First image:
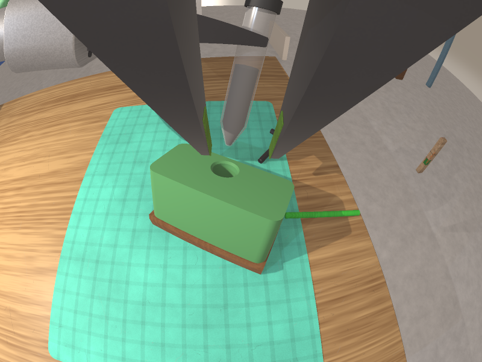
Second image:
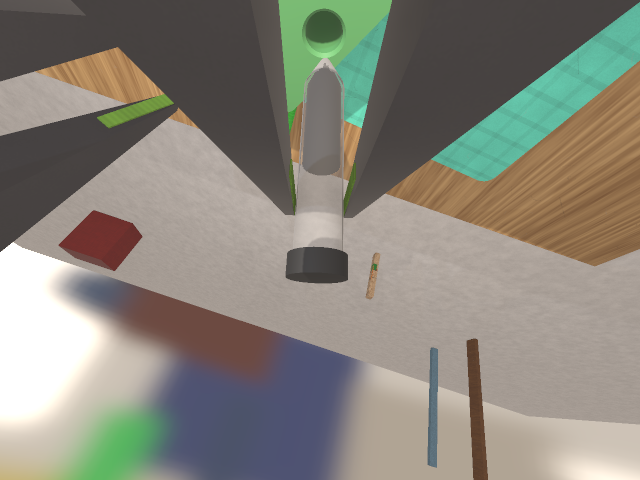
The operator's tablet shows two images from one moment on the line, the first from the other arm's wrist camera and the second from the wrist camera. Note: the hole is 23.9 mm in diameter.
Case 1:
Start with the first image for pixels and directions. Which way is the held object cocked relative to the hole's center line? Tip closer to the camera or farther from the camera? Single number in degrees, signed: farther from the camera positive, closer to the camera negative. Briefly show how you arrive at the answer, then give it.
If it were straight, the held object would be seen about 62° from end-on
It's seen about 63° from end-on
Its rear end leans 63 - 62 = 1° farther from the camera, so its tip points closer to the camera
Final answer: -1

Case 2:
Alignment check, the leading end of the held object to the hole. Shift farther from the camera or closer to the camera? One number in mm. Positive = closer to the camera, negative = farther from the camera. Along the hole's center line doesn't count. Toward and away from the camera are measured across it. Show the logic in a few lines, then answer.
The first image: tip at (228, 144), hole at (225, 168)
The second image: tip at (325, 62), hole at (323, 35)
Let g be the gap along the axis, d the offset away from the first image's camera, and s the offset to the right in the first image
s ≈ -0.3 mm
In the first image it looks 21.8 mm out along the axis: 0.83 g + 0.56 d = 21.8
In the second image it looks 1.5 mm across the axis (right is positive): 0.94 d - 0.34 s = 1.5
Solving: g = 25.3 mm, d = 1.5 mm
Final answer: +1.5

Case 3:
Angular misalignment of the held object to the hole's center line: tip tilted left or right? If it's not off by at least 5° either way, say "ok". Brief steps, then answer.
Tip at (228, 144)
50 mm back along its center line: (241, 91)
If it were straight, that would be at (237, 91)
The difference has a component of 3.7 px right
At about 1.23 px/mm, that's 3.7 / 1.23 = 3.0 mm
Its rear end leans asin(3.0 / 50) = 3° that way, so its tip points left
Final answer: ok
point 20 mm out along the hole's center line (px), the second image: (323, 56)
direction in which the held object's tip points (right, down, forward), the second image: [0.04, -0.95, 0.31]
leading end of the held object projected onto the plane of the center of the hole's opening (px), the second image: (326, 35)
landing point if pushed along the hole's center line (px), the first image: (224, 167)
